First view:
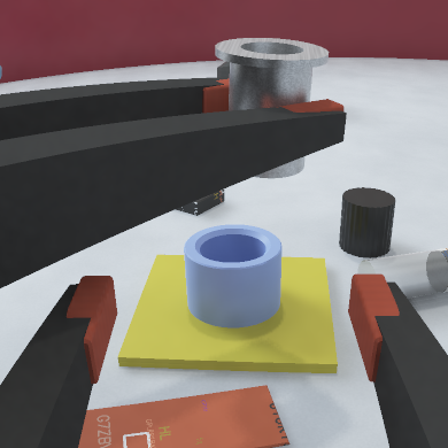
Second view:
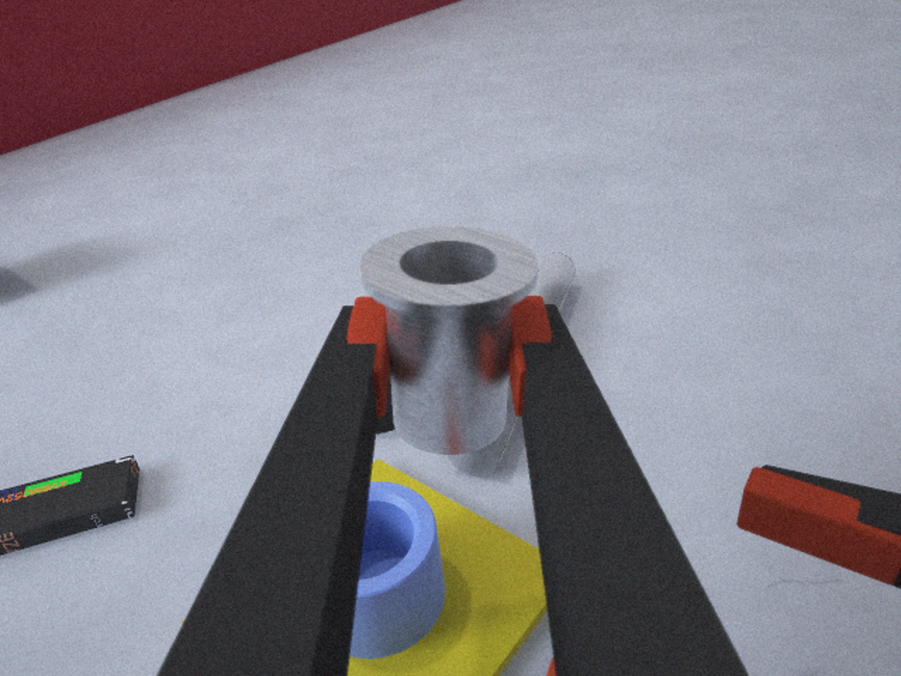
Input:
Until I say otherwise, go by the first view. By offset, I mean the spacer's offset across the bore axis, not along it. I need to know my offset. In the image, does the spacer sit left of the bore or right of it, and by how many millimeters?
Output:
Right of it, 9.6 mm
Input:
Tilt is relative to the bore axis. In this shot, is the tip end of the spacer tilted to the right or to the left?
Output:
It's tilted to the left.
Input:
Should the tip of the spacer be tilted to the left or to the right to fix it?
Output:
The tip should be tilted to the right.
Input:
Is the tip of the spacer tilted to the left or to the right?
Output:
The tip is tilted to the left.
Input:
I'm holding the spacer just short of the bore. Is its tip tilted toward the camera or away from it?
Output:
Away from the camera.
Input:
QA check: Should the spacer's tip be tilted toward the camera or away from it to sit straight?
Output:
The tip should be tilted 4° toward the camera.
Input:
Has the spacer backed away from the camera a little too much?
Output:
No
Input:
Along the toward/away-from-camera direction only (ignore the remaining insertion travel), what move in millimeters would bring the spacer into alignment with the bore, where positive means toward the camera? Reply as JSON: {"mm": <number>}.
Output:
{"mm": -19.3}
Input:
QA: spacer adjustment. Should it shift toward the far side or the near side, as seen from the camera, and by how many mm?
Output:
Far side, 19.3 mm
